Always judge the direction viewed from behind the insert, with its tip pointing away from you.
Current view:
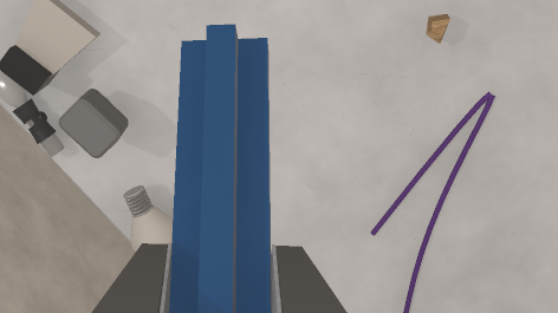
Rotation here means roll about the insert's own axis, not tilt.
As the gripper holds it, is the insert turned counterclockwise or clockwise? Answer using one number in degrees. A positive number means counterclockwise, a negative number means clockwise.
6
